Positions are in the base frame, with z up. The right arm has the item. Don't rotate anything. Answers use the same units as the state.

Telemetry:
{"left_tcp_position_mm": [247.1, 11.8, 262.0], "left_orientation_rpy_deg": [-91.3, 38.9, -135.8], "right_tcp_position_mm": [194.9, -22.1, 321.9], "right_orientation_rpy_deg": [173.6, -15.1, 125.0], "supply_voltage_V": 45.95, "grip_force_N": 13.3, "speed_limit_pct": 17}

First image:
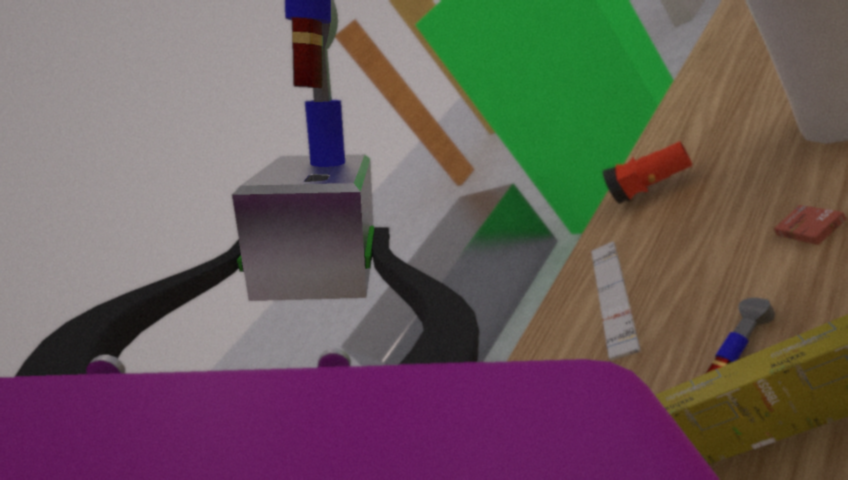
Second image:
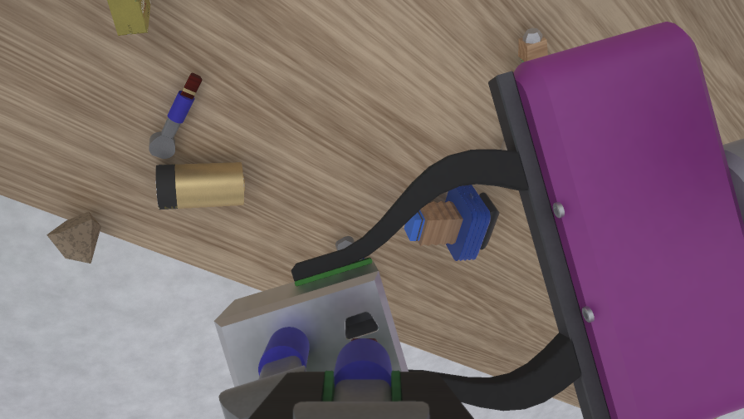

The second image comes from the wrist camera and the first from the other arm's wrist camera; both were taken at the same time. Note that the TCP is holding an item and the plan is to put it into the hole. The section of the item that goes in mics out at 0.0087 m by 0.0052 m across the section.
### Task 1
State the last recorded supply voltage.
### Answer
45.95 V
